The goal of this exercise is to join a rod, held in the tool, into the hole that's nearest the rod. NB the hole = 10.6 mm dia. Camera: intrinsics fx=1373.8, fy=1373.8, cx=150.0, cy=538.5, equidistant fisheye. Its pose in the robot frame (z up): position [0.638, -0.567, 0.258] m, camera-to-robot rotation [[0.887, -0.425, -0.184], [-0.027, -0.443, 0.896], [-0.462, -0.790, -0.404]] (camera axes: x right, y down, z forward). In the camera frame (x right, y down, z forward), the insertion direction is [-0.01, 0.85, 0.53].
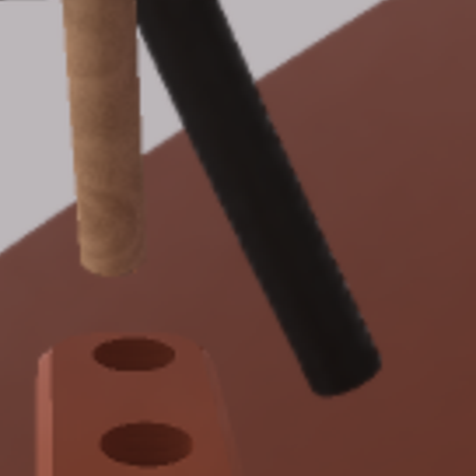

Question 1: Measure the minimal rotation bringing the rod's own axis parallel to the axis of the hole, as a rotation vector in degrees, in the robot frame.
[-8, 3, 5]

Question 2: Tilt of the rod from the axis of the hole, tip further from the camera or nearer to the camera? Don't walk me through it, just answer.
Further

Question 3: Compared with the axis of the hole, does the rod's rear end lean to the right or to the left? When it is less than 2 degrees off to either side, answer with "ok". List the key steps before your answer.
Tip at (114, 264)
30 mm back along its center line: (100, 37)
If it were straight, that would be at (115, 26)
The difference has a component of 13.7 px to the left
At about 8.75 px/mm, that's 13.7 / 8.75 = 1.6 mm
Its rear end leans asin(1.6 / 30) = 3° that way, so its tip points to the right
Answer: Left

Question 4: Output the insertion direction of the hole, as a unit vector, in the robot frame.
[-0.47, 0.10, -0.88]

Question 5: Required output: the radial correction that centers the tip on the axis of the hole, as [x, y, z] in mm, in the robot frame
[2.2, -0.7, -1.2]

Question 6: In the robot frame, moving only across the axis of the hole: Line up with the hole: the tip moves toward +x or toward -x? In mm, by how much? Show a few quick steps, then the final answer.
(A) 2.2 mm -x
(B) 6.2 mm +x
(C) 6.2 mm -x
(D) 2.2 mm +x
Move to the right ≈ 2.5 mm, along [0.88, -0.01, -0.47]
Move further from the camera ≈ -0.6 mm, along [0.05, 1.00, 0.08]
x: 2.5 × 0.88 + -0.6 × 0.05 = 2.2 mm
Answer: D

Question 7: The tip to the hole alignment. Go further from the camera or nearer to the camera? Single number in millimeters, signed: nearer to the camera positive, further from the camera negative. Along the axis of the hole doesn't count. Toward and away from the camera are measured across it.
+0.6
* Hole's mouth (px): (133, 354)
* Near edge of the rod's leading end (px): (114, 277)
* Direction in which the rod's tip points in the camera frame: [0.04, 0.75, 0.66]
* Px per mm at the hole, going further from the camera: 3.2

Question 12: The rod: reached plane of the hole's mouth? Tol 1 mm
No
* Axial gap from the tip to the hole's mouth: 12.0 mm
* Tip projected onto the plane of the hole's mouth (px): (114, 352)
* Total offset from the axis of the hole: 2.6 mm
